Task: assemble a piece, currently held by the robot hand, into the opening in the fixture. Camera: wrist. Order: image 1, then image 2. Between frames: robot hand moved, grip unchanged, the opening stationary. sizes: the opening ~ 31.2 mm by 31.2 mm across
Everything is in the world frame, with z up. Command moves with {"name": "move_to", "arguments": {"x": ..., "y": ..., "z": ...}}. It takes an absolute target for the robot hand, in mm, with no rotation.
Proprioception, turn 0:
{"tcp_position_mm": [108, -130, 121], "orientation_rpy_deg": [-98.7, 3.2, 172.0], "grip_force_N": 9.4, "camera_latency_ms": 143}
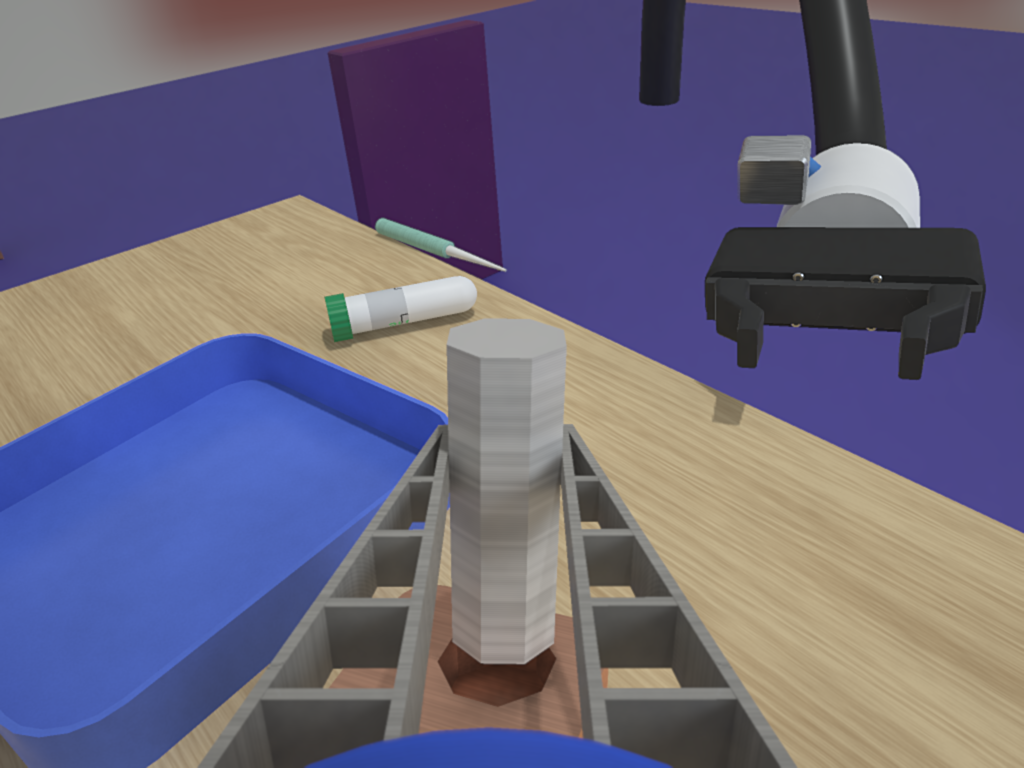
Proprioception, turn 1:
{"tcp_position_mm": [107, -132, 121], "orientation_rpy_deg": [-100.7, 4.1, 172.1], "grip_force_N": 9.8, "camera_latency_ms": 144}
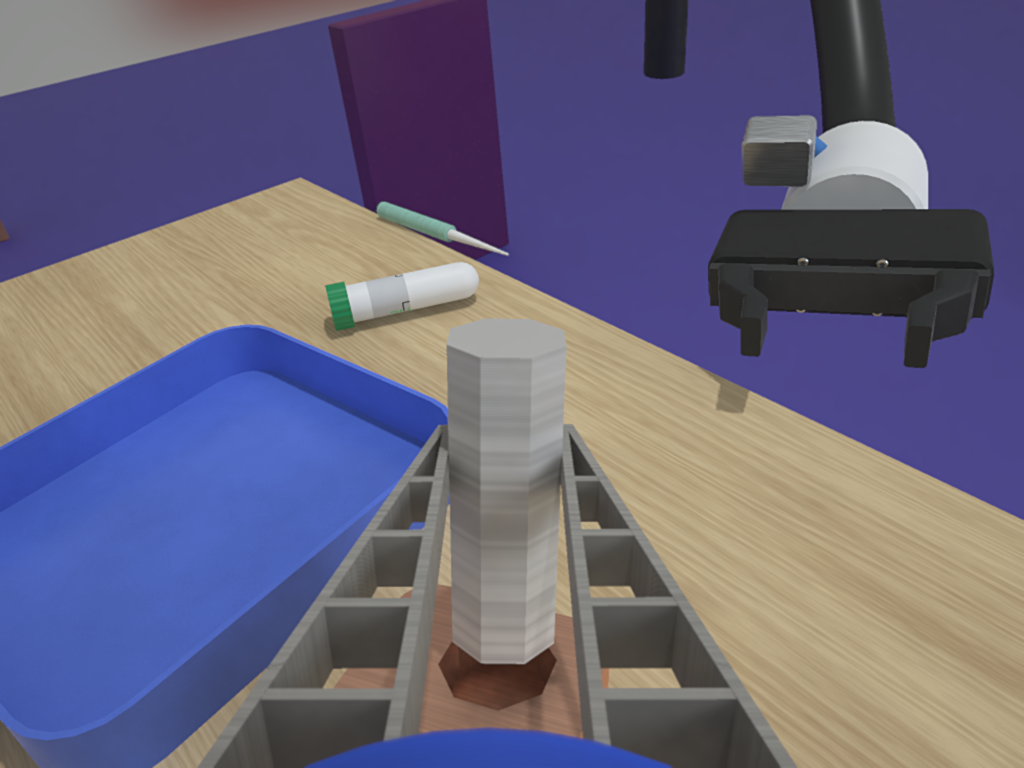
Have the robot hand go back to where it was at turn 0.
{"name": "move_to", "arguments": {"x": 108, "y": -130, "z": 121}}
